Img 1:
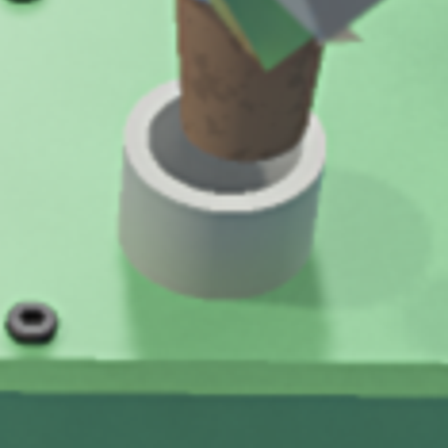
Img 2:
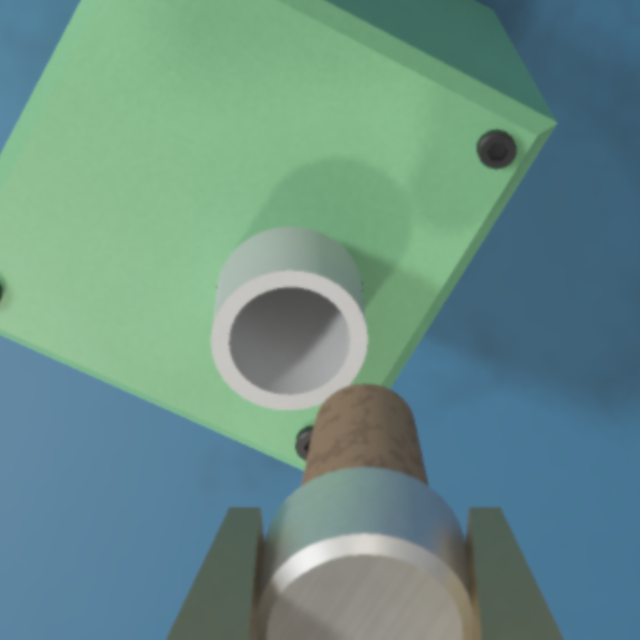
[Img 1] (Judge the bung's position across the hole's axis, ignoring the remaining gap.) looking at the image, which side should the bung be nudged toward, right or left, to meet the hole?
left

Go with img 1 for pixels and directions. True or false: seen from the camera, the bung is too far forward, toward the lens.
True

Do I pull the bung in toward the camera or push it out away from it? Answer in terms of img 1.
Push it out away from the camera, 8.5 mm.

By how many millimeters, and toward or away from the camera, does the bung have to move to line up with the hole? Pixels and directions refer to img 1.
8.5 mm away from the camera.
